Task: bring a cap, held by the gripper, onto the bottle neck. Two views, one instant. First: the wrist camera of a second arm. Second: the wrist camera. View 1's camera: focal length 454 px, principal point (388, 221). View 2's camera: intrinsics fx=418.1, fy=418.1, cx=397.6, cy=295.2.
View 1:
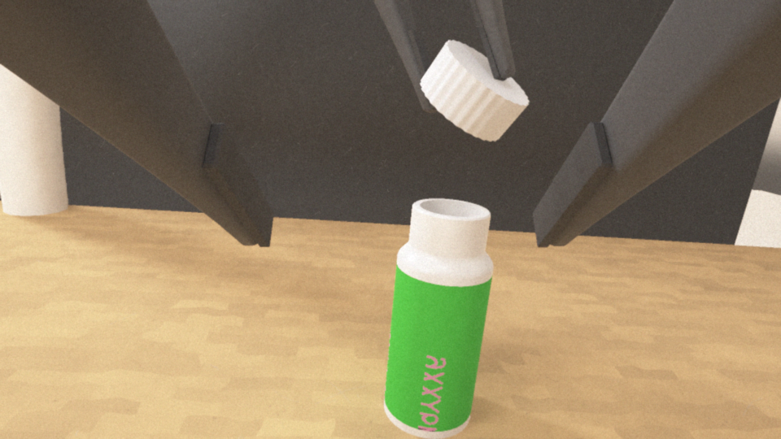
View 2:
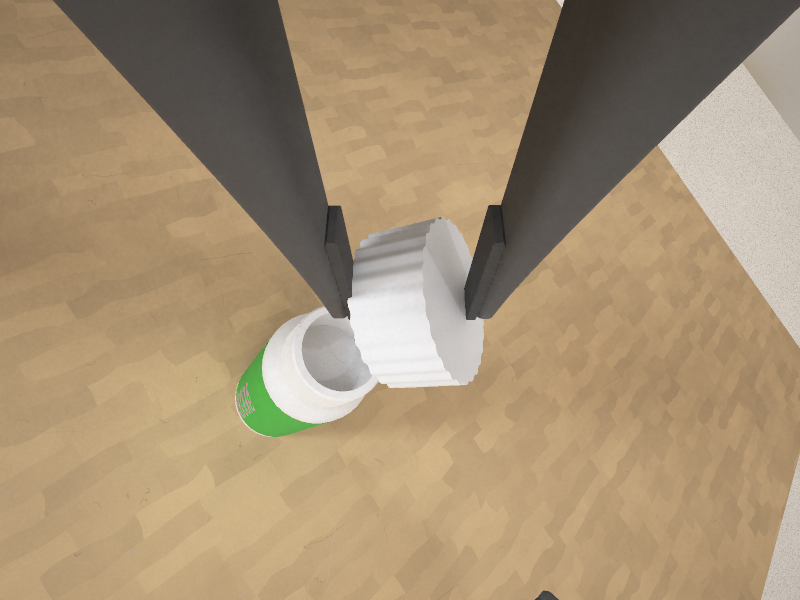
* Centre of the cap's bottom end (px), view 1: (460, 108)
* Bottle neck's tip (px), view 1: (451, 207)
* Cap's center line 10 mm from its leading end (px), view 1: (475, 88)
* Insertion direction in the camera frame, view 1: [-0.08, 0.96, 0.28]
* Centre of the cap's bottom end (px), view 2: (392, 309)
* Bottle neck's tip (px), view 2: (341, 350)
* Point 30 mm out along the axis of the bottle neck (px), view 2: (377, 325)
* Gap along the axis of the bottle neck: 42.9 mm
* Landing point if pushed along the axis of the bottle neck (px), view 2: (337, 348)
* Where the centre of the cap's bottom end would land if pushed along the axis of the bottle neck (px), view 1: (448, 207)
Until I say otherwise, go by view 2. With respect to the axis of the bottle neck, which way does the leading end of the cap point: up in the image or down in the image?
Up
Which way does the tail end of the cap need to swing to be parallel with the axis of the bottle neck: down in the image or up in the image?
Up
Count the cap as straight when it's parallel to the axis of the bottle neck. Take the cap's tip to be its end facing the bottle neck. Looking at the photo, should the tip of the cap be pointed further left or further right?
It should be pointed further right.
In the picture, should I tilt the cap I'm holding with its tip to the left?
No
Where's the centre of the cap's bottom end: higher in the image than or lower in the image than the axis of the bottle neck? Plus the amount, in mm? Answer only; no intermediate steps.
0.4 mm higher
